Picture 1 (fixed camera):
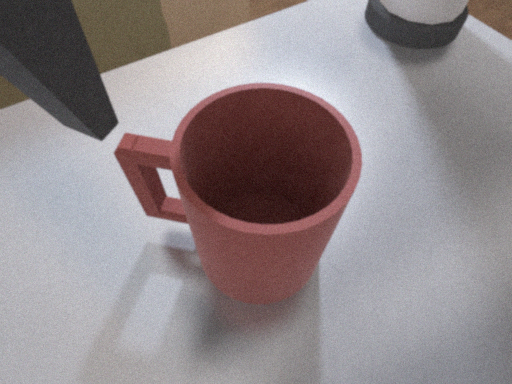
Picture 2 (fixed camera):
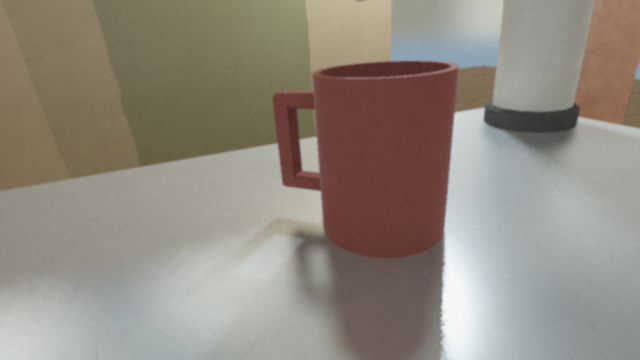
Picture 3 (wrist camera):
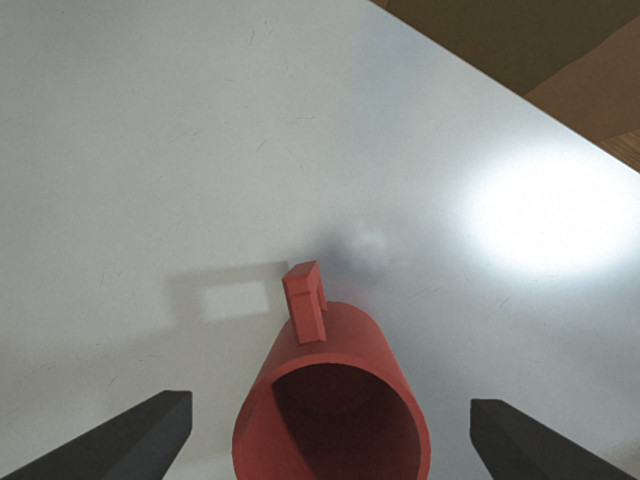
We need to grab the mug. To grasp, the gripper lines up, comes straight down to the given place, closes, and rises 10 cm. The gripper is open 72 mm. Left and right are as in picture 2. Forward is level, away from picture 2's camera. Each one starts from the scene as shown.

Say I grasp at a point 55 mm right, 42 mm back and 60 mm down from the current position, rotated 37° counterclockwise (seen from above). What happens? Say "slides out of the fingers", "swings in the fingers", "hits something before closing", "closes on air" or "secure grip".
hits something before closing

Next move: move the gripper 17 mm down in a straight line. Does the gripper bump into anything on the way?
No.

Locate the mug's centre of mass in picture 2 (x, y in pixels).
[371, 161]

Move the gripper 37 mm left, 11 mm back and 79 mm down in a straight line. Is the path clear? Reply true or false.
true

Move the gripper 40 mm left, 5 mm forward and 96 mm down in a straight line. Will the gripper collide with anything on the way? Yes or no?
No

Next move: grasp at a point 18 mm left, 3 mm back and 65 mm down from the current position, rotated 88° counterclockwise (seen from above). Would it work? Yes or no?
Yes

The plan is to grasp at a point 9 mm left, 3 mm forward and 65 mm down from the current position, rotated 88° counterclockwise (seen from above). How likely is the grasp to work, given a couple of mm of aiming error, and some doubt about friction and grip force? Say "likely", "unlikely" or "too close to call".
likely

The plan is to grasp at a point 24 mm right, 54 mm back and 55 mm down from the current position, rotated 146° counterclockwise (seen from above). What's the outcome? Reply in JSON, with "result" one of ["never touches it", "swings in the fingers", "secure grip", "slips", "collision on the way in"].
{"result": "collision on the way in"}

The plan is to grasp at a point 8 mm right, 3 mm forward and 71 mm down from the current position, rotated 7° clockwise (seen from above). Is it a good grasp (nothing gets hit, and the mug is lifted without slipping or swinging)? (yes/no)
yes

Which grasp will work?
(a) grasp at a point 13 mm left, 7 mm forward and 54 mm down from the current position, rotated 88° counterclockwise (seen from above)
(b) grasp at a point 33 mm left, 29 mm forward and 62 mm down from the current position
(a)

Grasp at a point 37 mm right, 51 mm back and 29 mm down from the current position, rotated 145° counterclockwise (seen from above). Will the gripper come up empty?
Yes

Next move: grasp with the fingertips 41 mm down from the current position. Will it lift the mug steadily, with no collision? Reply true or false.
false
